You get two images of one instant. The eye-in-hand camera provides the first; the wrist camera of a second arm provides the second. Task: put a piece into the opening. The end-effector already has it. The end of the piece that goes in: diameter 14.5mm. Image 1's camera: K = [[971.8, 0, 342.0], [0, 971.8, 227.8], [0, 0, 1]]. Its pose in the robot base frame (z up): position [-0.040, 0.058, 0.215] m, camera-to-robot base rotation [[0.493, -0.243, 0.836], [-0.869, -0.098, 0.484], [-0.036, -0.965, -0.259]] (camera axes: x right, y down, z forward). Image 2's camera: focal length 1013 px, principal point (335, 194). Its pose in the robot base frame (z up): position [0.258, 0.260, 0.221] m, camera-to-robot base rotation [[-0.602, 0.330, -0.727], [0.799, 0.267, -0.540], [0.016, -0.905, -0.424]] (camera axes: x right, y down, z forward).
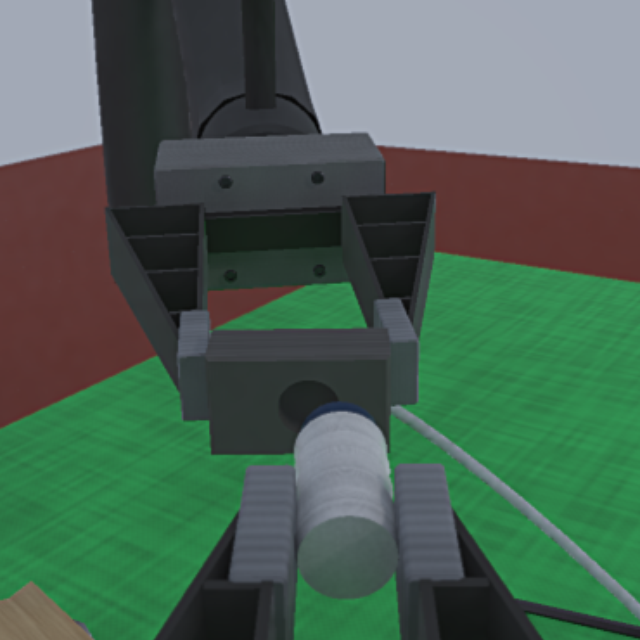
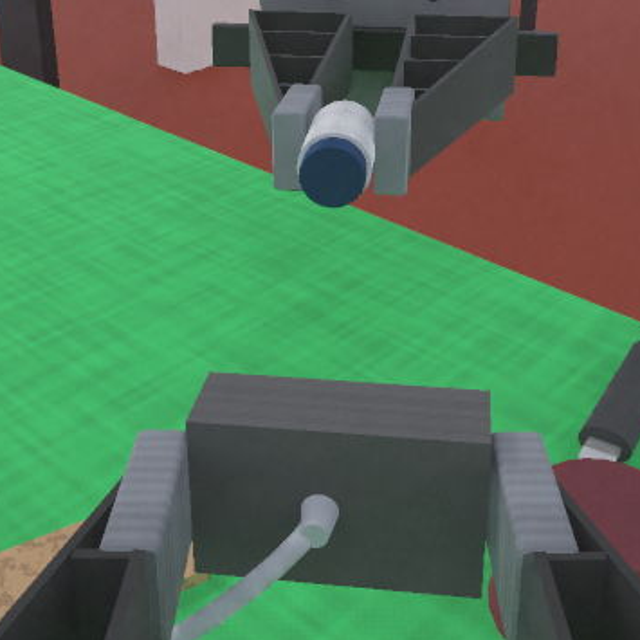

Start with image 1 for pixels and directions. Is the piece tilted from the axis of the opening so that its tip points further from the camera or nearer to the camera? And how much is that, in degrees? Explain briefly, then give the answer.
If it were straight, the piece would be seen about 32° from end-on
It's seen about 32° from end-on
Its rear end leans 32 - 32 = 0°
Answer: 0°
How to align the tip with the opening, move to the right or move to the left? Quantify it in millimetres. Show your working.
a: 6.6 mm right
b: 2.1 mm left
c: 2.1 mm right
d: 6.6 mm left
Tip at (339, 434), opening at (308, 408)
Gap along the axis ≈ 58.2 mm
Pushed straight in, it lands at (339, 304)
Its miss has a component of 26.9 px to the right
Scale that way ≈ 4.07 px/mm
Offset = 26.9 / 4.07 = 6.6 mm
Answer: d
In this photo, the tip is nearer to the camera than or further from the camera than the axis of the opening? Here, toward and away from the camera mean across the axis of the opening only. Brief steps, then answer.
Image 1: tip at (339, 434), opening at (308, 408)
Image 2: tip at (331, 177), opening at (333, 450)
Let g be the gap along the axis, d the offset away from image 1's camera, and s the offset to the right in image 1
s ≈ 6.6 mm
In image 1 it looks 4.5 mm out along the axis: 0.5 g + 0.86 d - 0.02 s = 4.5
In image 2 it looks 55.0 mm out along the axis: 0.58 g - 0.8 d - 0.19 s = 55.0
Solving: g = 57.9 mm, d = -28.3 mm
Answer: nearer
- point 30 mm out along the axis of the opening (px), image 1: (304, 477)
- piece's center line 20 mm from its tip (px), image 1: (343, 499)
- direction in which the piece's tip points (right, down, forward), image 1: [-0.04, -0.33, 0.94]
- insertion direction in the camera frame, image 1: [0.00, -0.34, 0.94]
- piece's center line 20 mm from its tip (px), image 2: (339, 149)
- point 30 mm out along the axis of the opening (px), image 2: (352, 362)
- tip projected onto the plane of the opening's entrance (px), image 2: (284, 296)
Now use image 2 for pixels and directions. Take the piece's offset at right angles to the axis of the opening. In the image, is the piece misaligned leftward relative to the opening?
Yes
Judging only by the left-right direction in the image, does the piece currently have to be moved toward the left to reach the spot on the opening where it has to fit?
No
